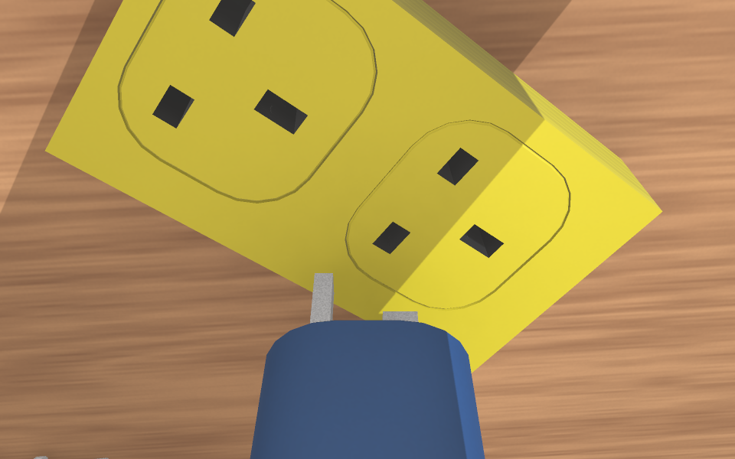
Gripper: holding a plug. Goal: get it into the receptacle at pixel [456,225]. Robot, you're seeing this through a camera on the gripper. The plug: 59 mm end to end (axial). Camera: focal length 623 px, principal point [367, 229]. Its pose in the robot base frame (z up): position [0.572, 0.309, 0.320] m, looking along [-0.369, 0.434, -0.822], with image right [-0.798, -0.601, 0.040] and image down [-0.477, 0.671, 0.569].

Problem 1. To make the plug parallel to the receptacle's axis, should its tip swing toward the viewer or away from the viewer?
Away
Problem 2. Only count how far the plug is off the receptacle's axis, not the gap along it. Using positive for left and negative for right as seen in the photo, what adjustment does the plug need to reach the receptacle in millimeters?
-23.0 mm
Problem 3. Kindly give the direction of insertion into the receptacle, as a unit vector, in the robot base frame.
[0.00, 0.00, -1.00]
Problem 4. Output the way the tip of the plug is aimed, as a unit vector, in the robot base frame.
[0.01, -0.09, -1.00]
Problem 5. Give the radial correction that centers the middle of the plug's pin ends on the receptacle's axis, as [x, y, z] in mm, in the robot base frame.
[-2.2, -29.7, 0.0]
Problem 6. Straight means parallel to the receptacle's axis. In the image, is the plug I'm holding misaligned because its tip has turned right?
Yes
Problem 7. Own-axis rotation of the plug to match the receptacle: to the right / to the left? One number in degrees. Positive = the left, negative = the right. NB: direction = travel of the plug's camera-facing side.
-37.1
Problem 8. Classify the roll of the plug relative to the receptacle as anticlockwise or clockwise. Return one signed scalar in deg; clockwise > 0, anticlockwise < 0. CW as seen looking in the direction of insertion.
-37.1
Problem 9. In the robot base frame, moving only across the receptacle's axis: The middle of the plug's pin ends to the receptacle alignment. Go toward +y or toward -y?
-y
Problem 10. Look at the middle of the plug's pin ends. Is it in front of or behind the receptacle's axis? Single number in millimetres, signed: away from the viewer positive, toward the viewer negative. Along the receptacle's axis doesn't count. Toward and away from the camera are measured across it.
19.0
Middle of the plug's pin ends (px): [367, 315]
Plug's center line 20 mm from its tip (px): [367, 386]
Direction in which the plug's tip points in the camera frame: [0.00, -0.63, 0.78]
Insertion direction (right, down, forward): [-0.04, -0.57, 0.82]
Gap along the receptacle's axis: 3.8 mm
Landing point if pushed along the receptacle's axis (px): [366, 305]
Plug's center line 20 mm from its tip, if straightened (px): [371, 381]
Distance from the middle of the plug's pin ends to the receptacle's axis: 29.8 mm
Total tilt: 5.0 deg
